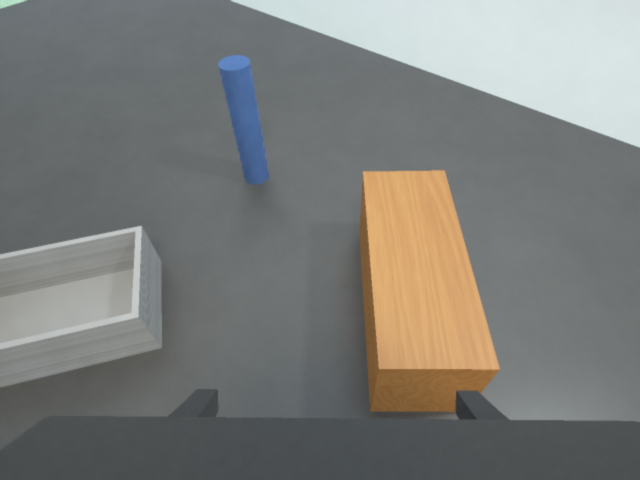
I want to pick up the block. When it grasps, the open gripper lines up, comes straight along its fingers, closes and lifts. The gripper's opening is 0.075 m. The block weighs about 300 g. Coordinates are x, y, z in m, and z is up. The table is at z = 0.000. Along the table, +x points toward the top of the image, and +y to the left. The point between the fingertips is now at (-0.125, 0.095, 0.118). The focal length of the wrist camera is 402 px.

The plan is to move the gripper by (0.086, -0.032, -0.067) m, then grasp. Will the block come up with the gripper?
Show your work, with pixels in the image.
Open fingertips: (323, 286) and (453, 286)
Their height above the table: 0.051 m
Way in: a finger hits the block at (464, 300).
Answer: No
